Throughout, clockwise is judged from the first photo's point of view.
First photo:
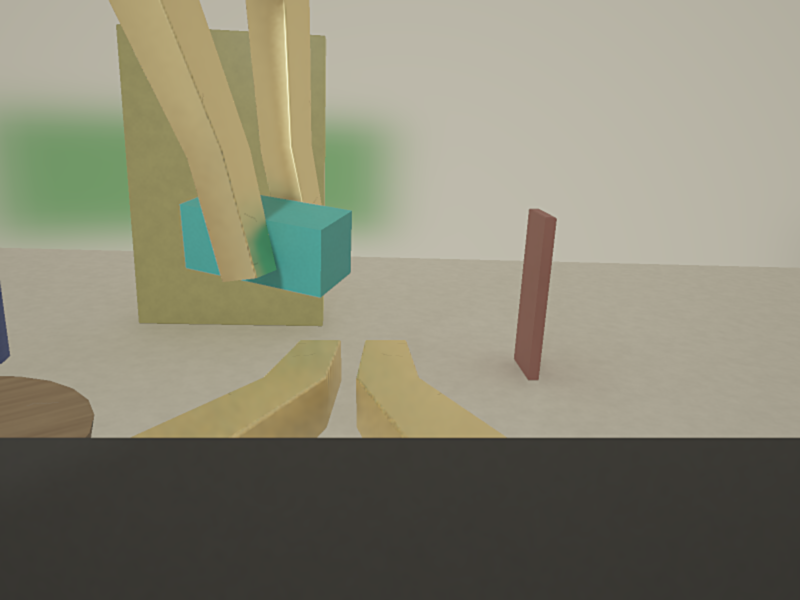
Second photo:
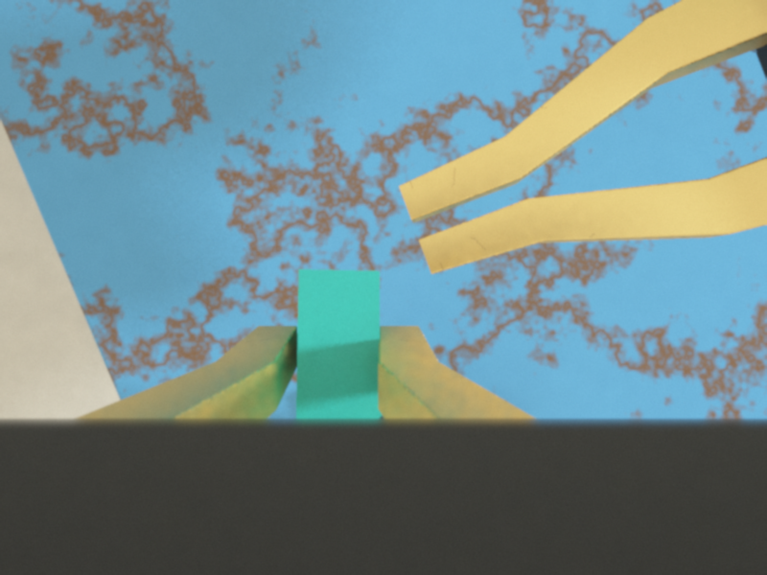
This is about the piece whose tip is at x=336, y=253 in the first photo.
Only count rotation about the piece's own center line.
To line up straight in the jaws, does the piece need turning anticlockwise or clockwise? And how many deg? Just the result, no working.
Clockwise, 8°
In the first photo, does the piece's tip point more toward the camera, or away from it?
Toward
